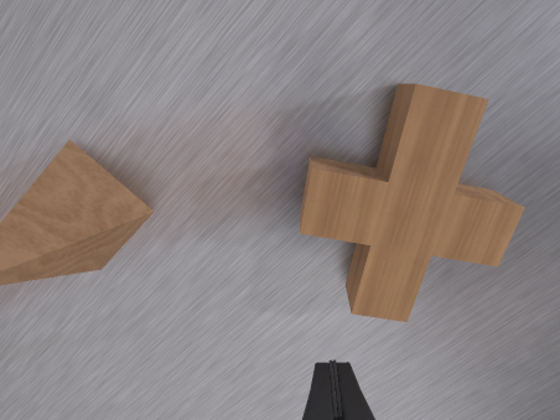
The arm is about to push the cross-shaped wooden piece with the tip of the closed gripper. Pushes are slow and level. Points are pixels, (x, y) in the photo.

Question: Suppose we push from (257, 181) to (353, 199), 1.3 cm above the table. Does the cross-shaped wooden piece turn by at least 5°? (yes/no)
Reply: no
